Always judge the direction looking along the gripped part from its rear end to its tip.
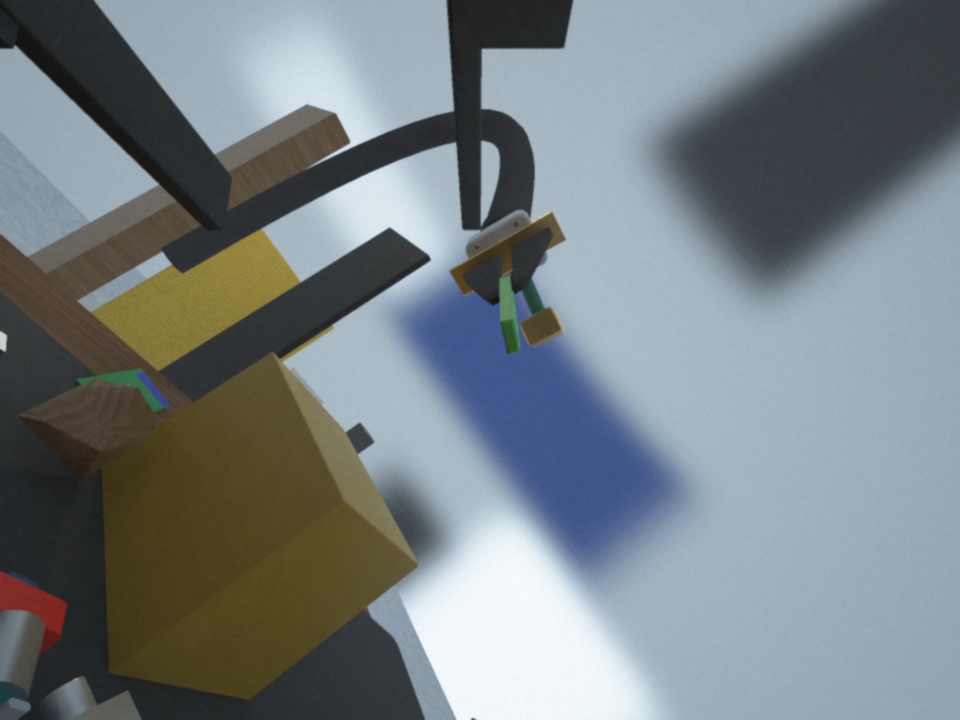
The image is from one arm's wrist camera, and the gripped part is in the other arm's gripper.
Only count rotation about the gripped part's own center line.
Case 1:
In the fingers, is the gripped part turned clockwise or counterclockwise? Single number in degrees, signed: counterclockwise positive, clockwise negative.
17
